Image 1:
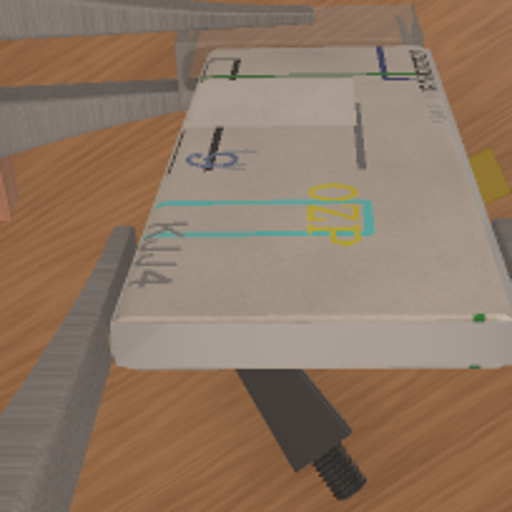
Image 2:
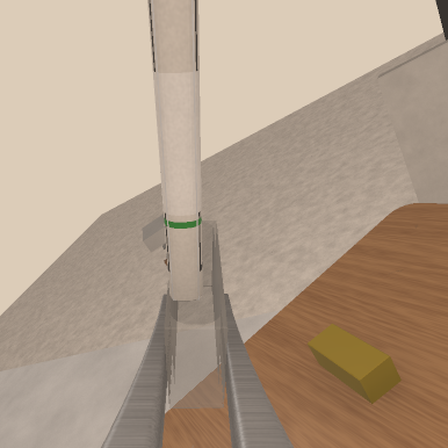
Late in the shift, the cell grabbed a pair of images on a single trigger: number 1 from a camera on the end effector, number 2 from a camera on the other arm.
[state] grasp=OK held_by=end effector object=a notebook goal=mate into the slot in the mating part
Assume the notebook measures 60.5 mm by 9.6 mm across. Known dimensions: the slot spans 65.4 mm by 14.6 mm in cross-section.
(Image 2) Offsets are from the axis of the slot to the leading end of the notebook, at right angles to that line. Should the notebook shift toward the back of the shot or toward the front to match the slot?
Toward the front
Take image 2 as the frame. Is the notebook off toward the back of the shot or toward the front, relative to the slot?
Toward the back
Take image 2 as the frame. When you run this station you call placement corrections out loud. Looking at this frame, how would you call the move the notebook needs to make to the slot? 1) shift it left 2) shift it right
2
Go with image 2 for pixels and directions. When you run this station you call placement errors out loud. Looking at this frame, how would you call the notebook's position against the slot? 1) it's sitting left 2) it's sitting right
1
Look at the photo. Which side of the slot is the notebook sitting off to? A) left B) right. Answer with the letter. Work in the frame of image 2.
A
